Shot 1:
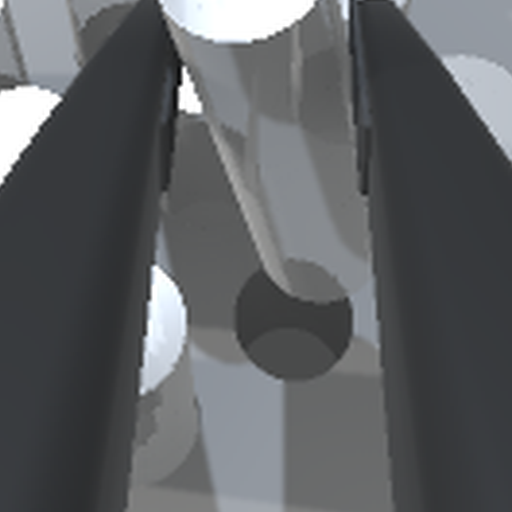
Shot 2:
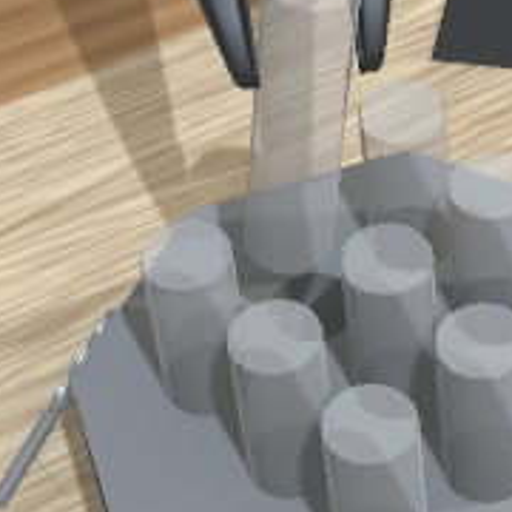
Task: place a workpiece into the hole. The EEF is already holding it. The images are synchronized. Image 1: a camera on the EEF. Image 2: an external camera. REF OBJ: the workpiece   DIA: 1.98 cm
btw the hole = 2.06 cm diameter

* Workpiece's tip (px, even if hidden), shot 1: [322, 240]
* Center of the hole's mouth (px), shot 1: [293, 318]
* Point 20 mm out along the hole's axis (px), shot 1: [296, 275]
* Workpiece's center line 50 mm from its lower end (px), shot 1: [278, 91]
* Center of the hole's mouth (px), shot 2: [312, 307]
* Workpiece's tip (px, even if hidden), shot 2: [287, 243]
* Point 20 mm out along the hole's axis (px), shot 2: [305, 252]
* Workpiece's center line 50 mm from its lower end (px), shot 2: [302, 85]
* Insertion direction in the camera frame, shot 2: [0.00, 0.69, 0.73]
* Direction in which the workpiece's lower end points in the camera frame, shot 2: [-0.15, 0.70, 0.70]
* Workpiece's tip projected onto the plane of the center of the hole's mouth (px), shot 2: [297, 319]
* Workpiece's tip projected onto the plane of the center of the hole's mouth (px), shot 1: [316, 301]

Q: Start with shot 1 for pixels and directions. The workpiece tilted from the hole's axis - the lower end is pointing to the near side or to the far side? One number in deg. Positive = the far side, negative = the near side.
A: 1

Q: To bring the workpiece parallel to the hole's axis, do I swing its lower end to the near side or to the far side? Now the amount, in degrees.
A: Near side, 1°

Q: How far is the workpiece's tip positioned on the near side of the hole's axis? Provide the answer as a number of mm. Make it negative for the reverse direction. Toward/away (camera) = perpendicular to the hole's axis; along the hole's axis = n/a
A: -3.3

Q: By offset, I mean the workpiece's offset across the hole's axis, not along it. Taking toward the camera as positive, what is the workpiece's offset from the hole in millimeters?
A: -3.3 mm

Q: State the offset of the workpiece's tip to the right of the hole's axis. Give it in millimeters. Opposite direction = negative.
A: 3.6

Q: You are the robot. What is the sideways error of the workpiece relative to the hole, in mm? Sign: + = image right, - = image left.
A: +3.6 mm

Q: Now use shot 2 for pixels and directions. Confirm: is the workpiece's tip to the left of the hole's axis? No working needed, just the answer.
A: Yes
